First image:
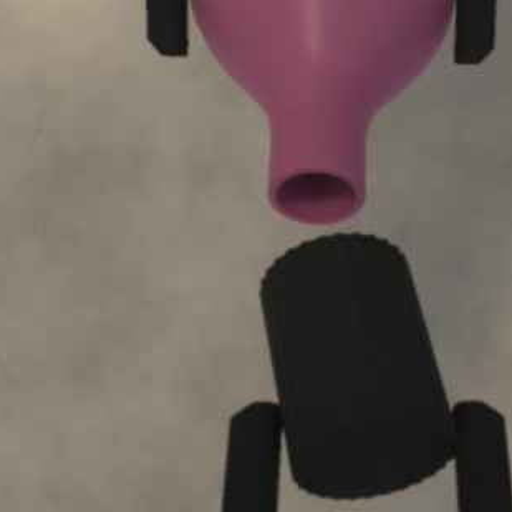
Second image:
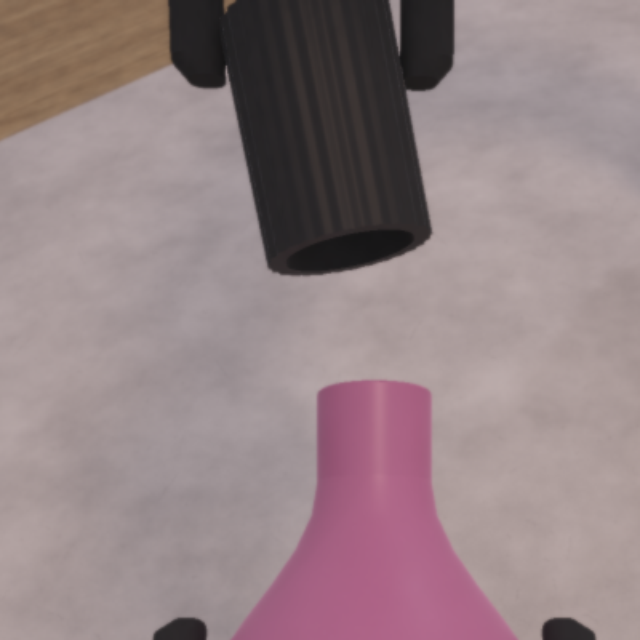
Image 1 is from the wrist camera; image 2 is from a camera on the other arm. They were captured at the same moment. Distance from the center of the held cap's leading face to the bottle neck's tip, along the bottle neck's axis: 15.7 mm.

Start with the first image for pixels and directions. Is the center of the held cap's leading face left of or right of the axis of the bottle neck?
right

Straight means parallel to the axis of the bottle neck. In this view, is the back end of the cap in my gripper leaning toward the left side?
No

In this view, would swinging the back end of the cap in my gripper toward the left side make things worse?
No

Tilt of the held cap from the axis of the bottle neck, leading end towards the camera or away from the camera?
away

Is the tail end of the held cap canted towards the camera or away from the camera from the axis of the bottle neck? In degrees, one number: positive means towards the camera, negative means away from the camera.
+7.5

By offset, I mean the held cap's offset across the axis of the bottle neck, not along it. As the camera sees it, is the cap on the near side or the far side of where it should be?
the near side

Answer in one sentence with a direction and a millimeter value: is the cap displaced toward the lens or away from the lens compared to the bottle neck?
It is displaced 3.2 mm toward the lens.

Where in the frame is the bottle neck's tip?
[316, 197]

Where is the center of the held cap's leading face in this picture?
[335, 283]

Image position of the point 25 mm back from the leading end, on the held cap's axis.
[374, 453]

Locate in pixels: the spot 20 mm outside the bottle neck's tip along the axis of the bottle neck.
[312, 325]

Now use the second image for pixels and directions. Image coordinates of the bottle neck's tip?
[374, 392]

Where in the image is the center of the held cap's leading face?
[349, 251]

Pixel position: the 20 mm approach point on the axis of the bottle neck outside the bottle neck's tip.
[374, 225]

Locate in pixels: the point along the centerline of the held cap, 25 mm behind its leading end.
[305, 26]

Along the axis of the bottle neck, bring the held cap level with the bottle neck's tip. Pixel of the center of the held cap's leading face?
[349, 386]

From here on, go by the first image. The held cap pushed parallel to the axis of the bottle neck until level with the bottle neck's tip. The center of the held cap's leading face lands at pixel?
[337, 183]
